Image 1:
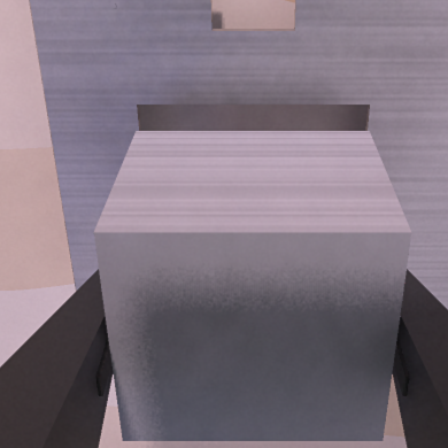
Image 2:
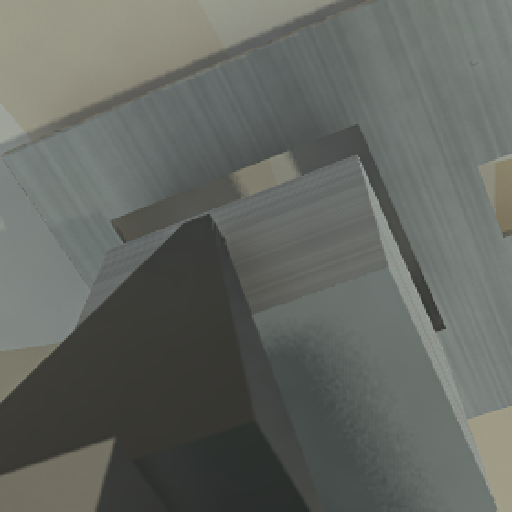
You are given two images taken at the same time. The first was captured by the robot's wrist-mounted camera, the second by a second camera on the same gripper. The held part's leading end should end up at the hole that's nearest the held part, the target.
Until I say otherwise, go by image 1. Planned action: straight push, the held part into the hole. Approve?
Yes. It's lined up and straight, so guide it straight in.
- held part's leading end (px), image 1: (252, 224)
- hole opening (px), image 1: (253, 200)
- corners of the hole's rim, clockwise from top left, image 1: (136, 104), (369, 104), (353, 283), (152, 283)
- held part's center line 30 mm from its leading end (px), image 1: (252, 342)
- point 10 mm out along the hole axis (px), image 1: (253, 229)
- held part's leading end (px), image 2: (283, 304)
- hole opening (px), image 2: (284, 276)
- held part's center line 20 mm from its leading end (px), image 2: (285, 390)
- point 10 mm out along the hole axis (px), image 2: (285, 311)
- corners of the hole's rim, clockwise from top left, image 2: (109, 220), (358, 123), (446, 328), (223, 402)
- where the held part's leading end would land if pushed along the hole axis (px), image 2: (282, 276)
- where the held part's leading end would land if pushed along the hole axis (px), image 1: (252, 201)
